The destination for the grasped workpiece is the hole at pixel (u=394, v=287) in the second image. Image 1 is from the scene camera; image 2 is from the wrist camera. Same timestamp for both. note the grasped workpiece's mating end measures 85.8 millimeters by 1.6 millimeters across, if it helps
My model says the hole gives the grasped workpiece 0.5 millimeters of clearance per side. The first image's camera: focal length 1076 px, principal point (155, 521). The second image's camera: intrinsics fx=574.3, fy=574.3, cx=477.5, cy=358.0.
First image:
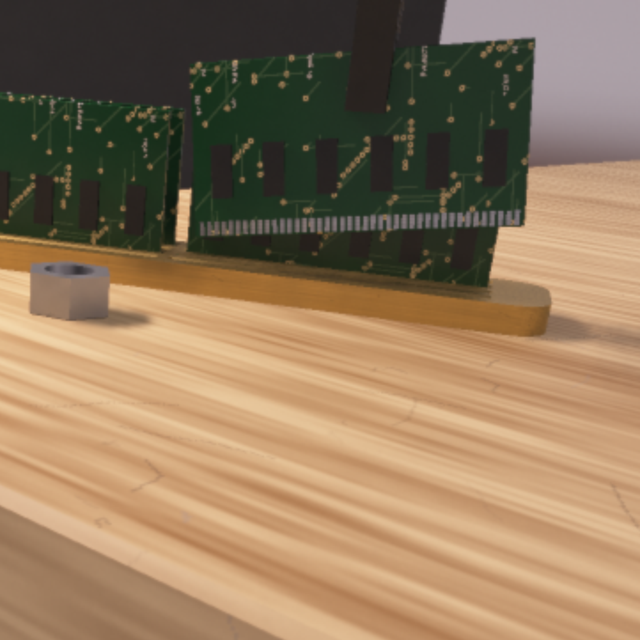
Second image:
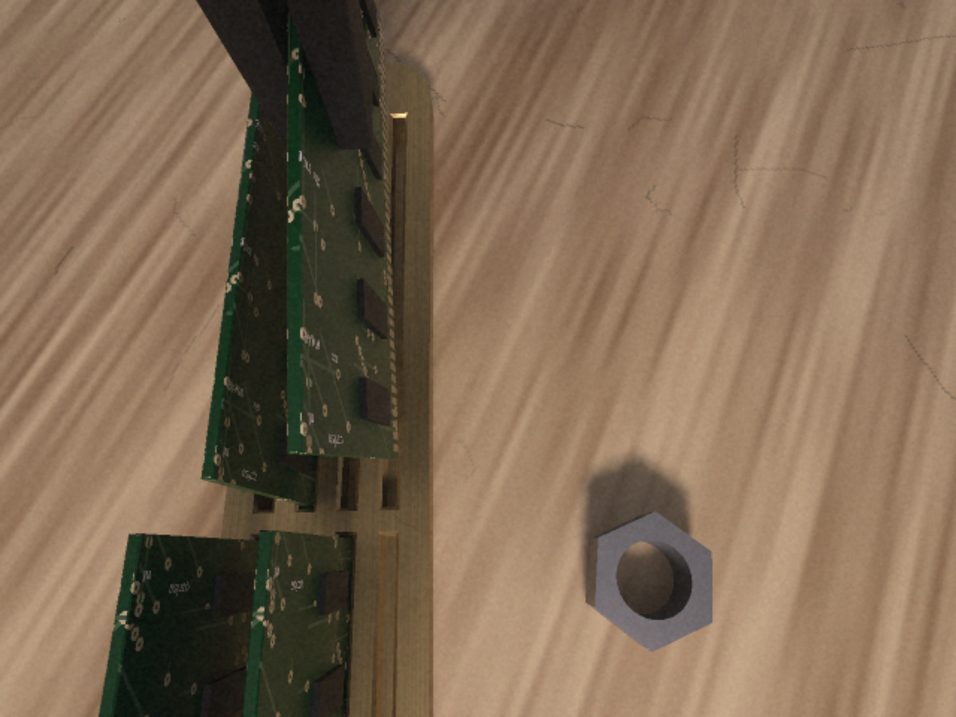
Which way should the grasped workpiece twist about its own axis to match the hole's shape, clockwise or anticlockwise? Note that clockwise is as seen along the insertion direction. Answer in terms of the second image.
clockwise
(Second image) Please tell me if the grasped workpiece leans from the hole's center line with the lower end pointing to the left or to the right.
right
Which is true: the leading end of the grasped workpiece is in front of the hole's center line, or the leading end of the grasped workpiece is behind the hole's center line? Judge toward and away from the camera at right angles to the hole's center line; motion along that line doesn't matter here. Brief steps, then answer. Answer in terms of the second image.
The second image: lower end at (386, 226), hole at (394, 287)
The first image: lower end at (354, 231), hole at (324, 276)
Let g be the gap along the axis, d the offset away from the second image's camera, and s the offset to the right in the second image
s ≈ 2.3 mm
In the second image it looks 11.1 mm out along the axis: 0.46 g + 0.89 d - 0.02 s = 11.1
In the first image it looks 12.3 mm out along the axis: 0.98 g + 0.03 d - 0.17 s = 12.3
Solving: g = 12.8 mm, d = 5.9 mm
Answer: behind
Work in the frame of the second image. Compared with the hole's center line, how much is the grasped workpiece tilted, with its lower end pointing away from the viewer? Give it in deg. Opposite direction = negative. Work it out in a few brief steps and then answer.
Lower end at (386, 226)
30 mm back along its center line: (334, 136)
If it were straight, that would be at (349, 109)
The difference has a component of 20.1 px toward the viewer
At about 5.89 px/mm, that's 20.1 / 5.89 = 3.4 mm
Its top leans asin(3.4 / 30) = 7° that way, so its lower end points away from the viewer
Answer: 7
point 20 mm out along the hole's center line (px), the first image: (334, 200)
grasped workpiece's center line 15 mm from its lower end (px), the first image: (354, 172)
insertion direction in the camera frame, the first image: [-0.07, 0.91, 0.40]
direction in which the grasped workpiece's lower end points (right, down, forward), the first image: [0.05, 0.95, 0.31]
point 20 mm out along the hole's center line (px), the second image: (375, 236)
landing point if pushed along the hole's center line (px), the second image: (396, 259)
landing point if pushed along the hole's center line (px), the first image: (347, 279)
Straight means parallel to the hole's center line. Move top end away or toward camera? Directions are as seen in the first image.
toward
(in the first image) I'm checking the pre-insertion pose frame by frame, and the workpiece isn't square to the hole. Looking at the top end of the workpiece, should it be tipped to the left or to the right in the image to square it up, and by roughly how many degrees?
To the right, about 8°
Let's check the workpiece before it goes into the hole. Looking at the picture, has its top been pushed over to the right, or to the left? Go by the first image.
Left
